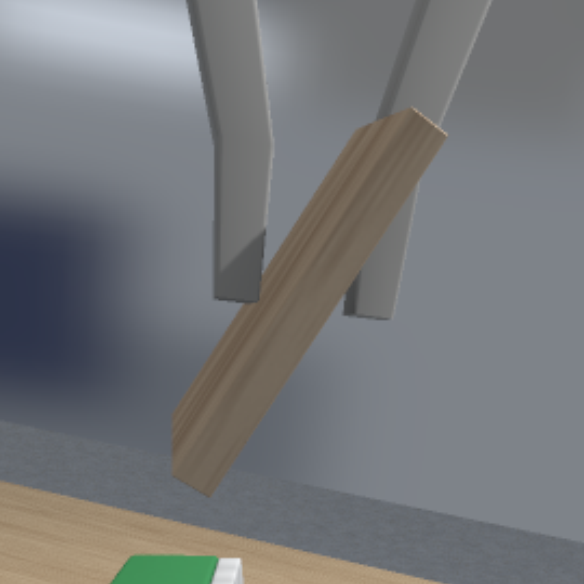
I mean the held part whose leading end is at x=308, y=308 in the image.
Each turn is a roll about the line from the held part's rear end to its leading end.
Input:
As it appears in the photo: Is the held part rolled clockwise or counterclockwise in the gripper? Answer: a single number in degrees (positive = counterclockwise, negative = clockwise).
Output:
-27
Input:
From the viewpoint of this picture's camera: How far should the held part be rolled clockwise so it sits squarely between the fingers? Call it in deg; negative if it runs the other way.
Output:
-27
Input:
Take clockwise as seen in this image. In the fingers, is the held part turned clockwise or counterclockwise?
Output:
clockwise
